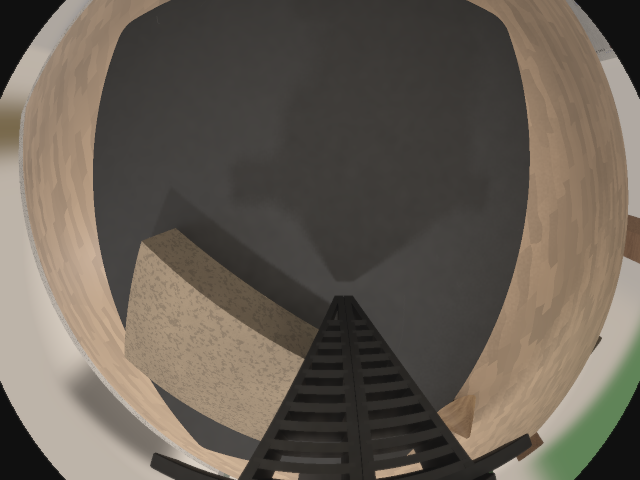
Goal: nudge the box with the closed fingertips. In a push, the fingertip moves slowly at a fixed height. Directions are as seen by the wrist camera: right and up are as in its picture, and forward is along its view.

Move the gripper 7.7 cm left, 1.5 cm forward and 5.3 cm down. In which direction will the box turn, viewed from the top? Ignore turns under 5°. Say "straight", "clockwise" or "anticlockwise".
straight
